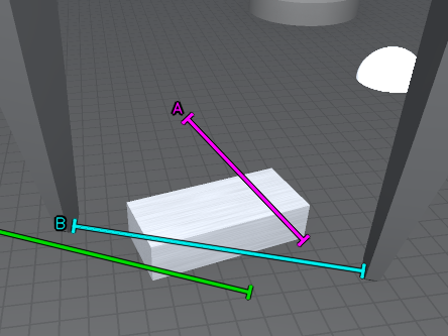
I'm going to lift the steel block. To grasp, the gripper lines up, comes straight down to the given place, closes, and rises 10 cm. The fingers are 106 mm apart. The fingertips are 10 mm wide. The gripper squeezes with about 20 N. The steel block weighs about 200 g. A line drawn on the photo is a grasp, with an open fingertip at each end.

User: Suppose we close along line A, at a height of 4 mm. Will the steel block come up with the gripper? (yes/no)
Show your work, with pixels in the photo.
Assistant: Open fingertips: (187, 118) and (303, 240)
Way in: clear.
The fingers overlap it by 11 mm from their tips.
They meet a corner or a slope.
That's too steep for friction to hold.
Answer: no
